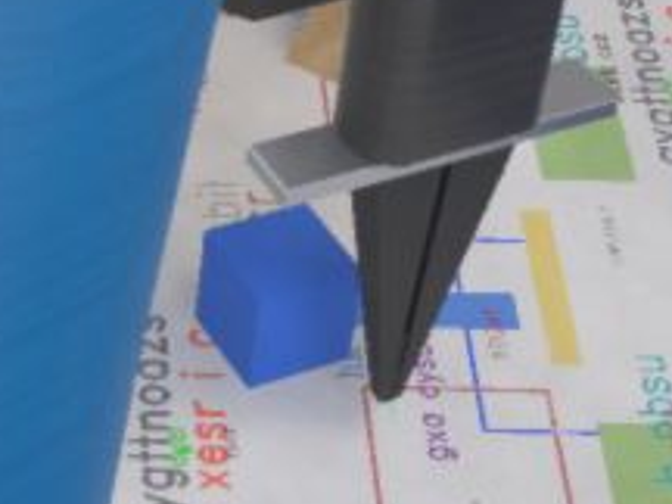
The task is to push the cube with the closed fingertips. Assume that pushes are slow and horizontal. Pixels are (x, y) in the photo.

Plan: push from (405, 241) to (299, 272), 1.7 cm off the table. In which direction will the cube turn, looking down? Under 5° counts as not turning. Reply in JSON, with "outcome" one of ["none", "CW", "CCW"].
{"outcome": "CCW"}

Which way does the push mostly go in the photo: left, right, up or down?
left
